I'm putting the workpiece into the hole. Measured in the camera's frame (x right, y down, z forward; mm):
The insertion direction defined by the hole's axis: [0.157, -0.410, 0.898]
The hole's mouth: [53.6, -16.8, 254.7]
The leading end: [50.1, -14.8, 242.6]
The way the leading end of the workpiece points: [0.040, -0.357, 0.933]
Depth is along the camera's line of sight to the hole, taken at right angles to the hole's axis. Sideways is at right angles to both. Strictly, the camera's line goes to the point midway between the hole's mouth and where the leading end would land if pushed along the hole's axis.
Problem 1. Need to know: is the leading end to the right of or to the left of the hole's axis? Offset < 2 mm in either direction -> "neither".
neither

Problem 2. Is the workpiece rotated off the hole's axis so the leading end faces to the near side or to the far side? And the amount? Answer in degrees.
Far side, 2°

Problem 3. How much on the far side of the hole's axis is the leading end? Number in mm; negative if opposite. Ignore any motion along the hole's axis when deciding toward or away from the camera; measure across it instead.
-3.4

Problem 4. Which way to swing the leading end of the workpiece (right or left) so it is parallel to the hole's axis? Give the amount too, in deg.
Right, 7°
